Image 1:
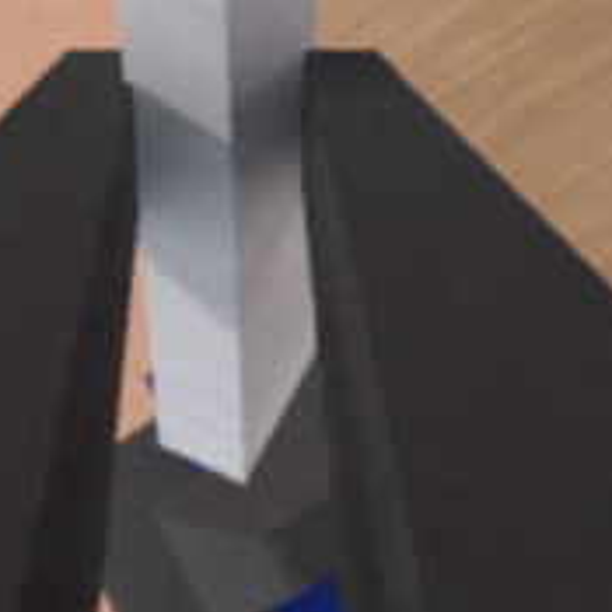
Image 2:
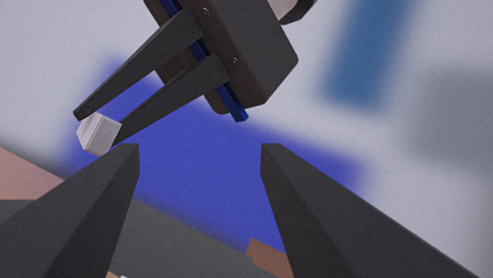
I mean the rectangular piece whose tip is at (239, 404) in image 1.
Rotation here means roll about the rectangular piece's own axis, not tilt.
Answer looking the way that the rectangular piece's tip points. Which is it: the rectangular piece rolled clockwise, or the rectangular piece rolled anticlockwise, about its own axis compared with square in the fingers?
clockwise
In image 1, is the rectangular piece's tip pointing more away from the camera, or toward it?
away
